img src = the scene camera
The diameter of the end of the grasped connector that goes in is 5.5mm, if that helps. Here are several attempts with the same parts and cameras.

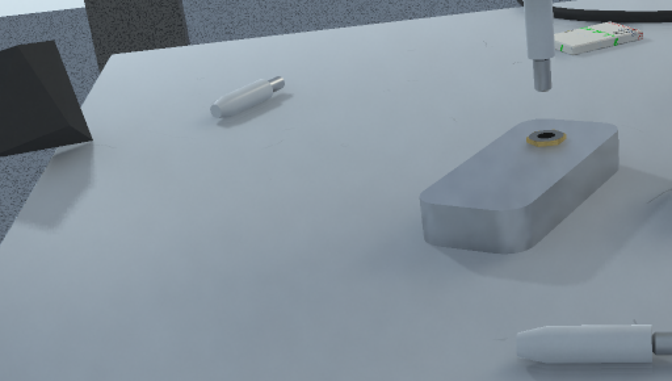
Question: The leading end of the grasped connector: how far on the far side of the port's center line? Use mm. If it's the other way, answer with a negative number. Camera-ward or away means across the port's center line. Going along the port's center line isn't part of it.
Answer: 0.0

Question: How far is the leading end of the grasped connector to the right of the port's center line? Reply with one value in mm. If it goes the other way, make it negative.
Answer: 0.0
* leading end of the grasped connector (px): (543, 90)

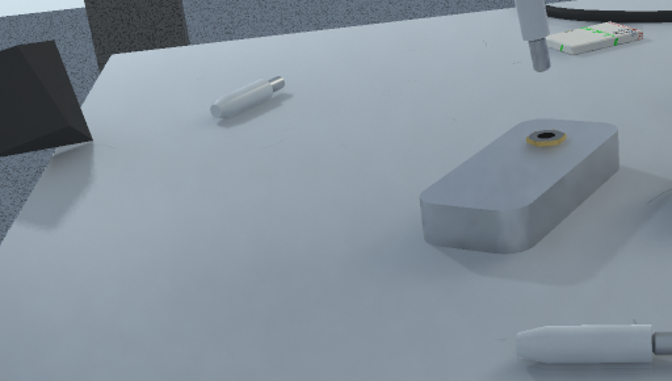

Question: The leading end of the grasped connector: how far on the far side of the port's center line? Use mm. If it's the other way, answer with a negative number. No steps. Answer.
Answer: -1.7

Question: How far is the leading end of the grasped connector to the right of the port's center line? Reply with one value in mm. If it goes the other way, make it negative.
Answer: 0.2
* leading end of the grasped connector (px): (542, 69)

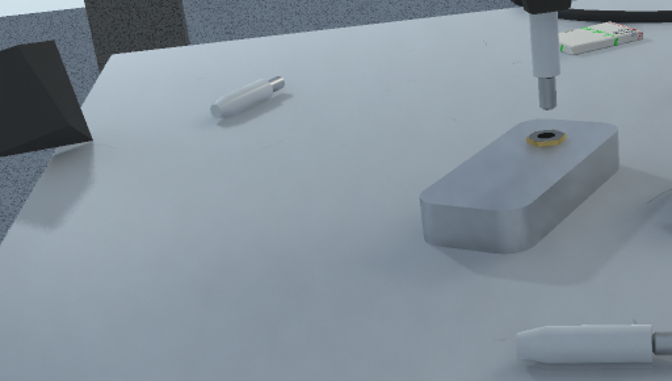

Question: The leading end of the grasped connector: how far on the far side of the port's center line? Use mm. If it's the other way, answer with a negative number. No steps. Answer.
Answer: -4.0

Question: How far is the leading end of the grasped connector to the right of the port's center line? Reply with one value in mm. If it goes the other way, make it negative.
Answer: 1.2
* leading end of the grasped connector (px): (548, 108)

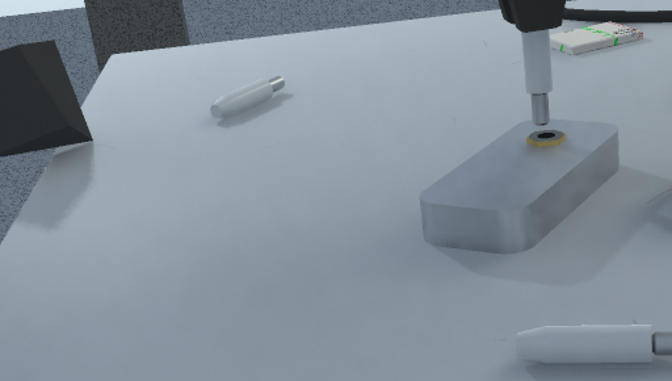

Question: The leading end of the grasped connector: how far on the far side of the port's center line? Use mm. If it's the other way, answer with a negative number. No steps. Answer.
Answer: 1.6

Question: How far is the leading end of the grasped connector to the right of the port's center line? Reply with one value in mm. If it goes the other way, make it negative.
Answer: -1.3
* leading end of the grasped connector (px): (541, 123)

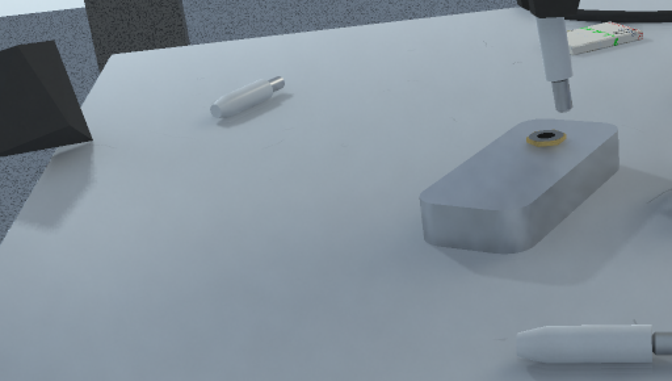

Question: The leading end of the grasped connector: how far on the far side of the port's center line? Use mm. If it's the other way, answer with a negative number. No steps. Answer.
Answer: 1.4

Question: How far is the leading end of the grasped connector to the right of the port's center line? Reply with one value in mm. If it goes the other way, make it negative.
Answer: 6.4
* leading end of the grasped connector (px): (564, 110)

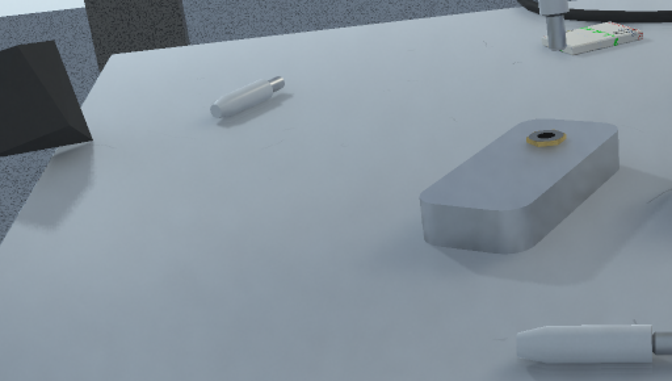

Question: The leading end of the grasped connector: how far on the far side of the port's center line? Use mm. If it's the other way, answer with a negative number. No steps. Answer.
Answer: -7.8

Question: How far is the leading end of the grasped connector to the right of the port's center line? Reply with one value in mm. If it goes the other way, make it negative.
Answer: 5.3
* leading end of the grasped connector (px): (558, 50)
